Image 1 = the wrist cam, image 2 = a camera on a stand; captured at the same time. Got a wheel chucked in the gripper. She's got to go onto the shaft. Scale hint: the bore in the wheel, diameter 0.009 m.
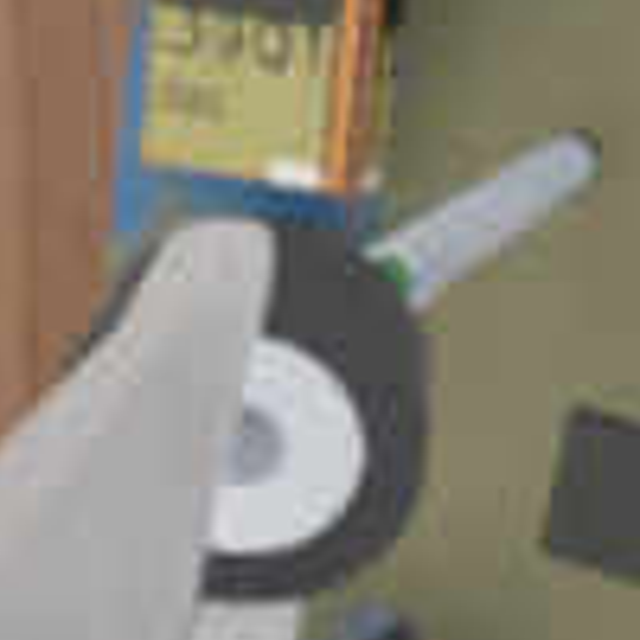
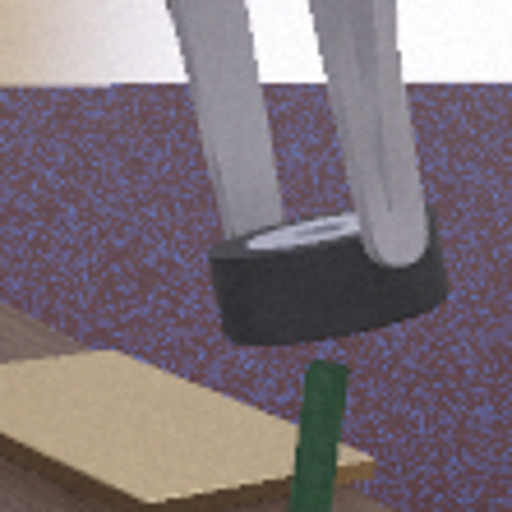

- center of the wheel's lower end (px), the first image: (260, 374)
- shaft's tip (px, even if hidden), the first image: (304, 336)
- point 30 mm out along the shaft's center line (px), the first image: (185, 416)
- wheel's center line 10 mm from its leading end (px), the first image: (245, 425)
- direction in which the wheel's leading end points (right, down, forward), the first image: [0.05, -0.33, 0.94]
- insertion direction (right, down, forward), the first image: [0.28, -0.11, 0.96]
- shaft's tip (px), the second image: (328, 366)
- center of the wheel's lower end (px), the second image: (337, 317)
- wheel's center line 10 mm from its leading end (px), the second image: (324, 254)
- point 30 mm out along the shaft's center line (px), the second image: (353, 174)
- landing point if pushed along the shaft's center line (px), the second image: (331, 361)
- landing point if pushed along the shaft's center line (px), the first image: (285, 357)
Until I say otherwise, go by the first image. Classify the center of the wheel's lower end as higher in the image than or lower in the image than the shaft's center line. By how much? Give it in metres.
lower, 0.002 m
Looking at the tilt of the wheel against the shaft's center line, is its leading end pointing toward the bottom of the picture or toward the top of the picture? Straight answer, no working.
up
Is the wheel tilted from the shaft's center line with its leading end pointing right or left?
left
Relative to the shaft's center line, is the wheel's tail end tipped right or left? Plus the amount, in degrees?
right, 12.8 deg
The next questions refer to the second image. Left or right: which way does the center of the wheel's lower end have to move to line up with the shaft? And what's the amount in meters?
0.000 m
